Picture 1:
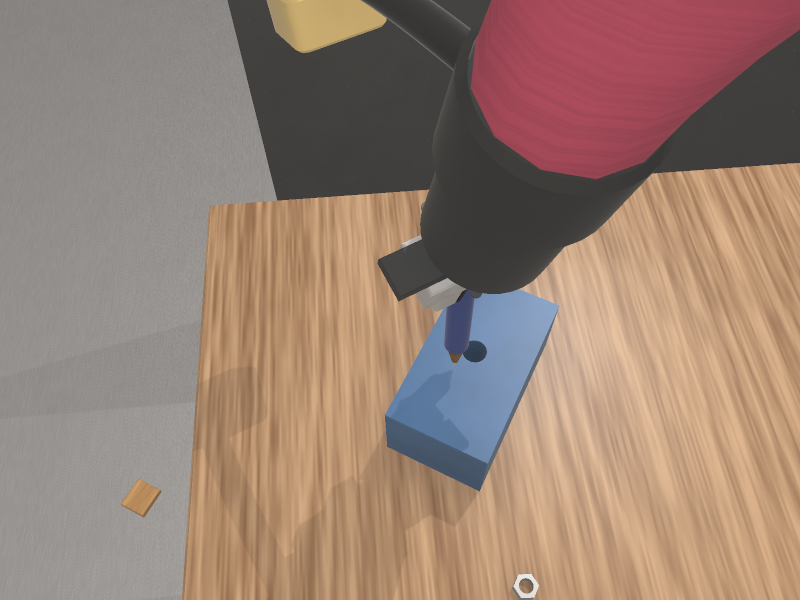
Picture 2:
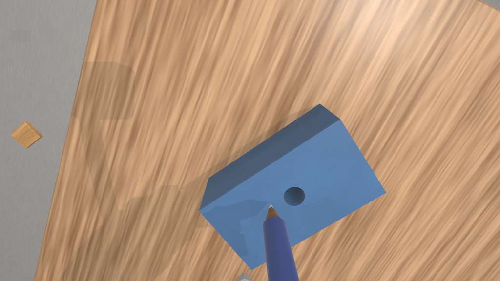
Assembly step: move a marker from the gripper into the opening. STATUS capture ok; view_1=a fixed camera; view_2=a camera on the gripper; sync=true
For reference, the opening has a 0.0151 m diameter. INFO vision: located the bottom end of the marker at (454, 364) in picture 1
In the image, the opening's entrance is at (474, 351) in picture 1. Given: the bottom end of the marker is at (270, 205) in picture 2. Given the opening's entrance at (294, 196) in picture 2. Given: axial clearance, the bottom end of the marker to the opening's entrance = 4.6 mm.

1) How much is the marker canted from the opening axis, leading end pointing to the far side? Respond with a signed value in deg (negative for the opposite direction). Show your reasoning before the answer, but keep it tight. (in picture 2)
If it were straight, the marker would be seen about 32° from end-on
It's seen about 30° from end-on
Its tail end leans 32 - 30 = 2° to the near side, so its leading end points to the far side
Answer: 2
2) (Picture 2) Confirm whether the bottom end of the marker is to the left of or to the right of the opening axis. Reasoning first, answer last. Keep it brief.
Leading end at (270, 205), opening at (294, 196)
Gap along the axis ≈ 4.6 mm
Pushed straight in, it lands at (270, 201)
Its miss has a component of 24.8 px left
Scale that way ≈ 1.43 px/mm
Offset = 24.8 / 1.43 = 17.3 mm
Answer: Left
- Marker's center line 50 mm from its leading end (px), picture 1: (458, 320)
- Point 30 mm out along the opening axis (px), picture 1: (478, 327)
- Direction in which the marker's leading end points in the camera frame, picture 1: [0.01, 0.55, 0.84]
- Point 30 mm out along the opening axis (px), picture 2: (302, 221)
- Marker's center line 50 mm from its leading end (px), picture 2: (278, 254)
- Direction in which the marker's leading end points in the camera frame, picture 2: [-0.02, -0.28, 0.96]
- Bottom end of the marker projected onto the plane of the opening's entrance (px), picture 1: (454, 368)
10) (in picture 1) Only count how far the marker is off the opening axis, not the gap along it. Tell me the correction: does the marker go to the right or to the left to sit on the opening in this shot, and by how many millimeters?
To the right, 10.8 millimeters
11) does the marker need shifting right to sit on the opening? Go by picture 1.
yes
